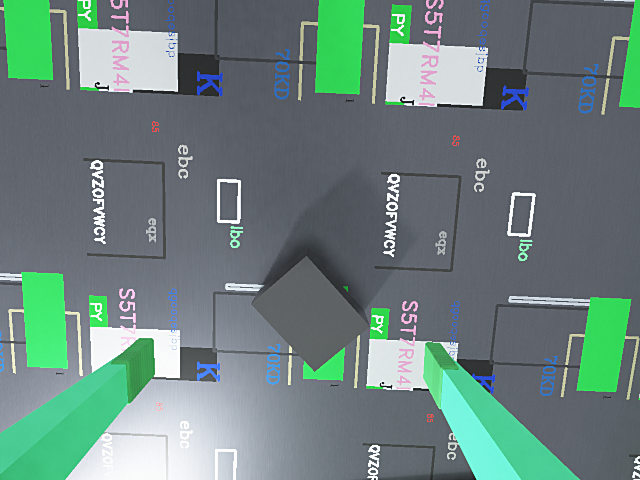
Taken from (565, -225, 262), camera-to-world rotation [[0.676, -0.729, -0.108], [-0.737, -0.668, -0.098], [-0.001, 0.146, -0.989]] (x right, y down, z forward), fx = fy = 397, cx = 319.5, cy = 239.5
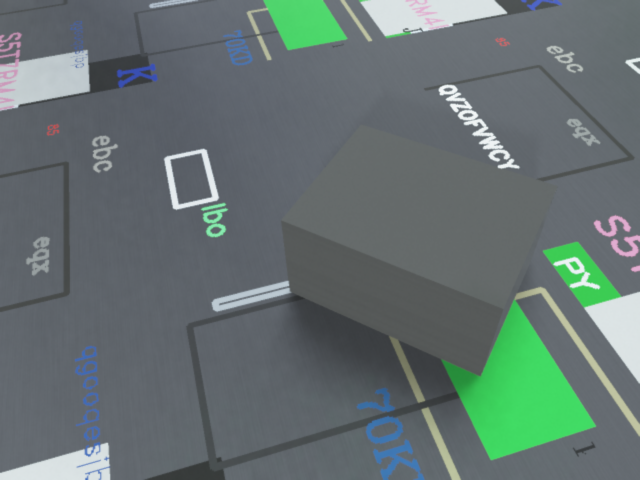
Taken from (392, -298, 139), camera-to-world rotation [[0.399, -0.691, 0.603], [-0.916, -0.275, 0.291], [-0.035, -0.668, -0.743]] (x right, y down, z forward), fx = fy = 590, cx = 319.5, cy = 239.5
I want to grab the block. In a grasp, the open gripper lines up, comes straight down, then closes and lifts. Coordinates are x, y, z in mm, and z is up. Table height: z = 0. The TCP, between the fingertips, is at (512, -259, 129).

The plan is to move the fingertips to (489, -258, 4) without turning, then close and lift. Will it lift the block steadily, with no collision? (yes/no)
no
